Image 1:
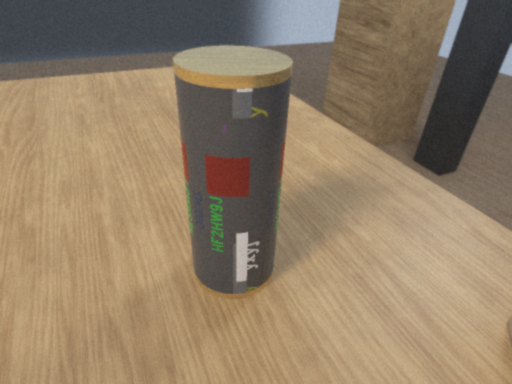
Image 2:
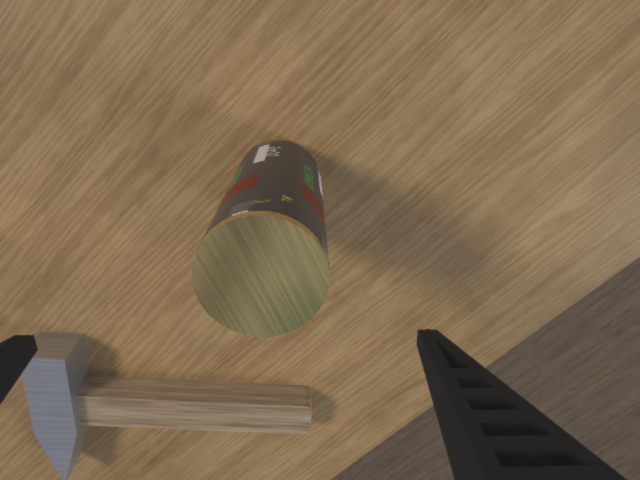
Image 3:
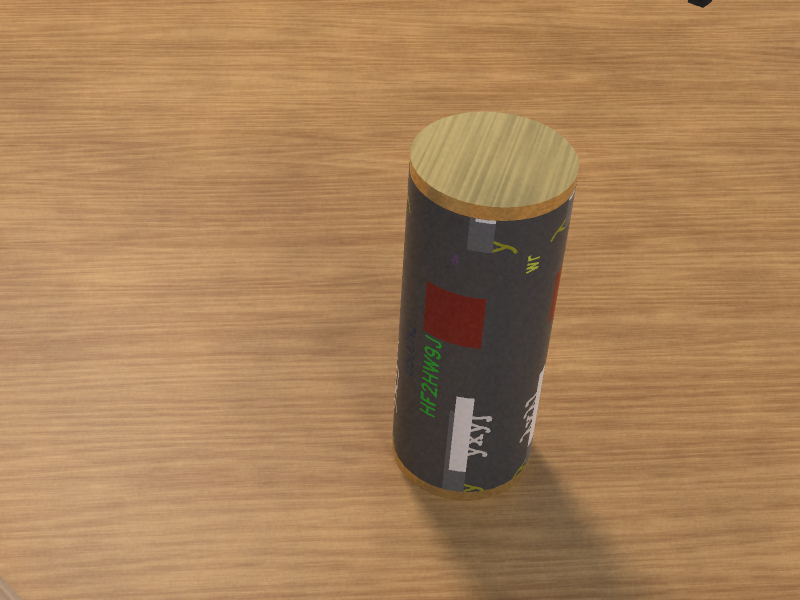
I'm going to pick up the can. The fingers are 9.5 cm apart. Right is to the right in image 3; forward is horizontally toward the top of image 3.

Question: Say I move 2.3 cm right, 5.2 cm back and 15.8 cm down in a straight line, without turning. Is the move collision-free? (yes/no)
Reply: no
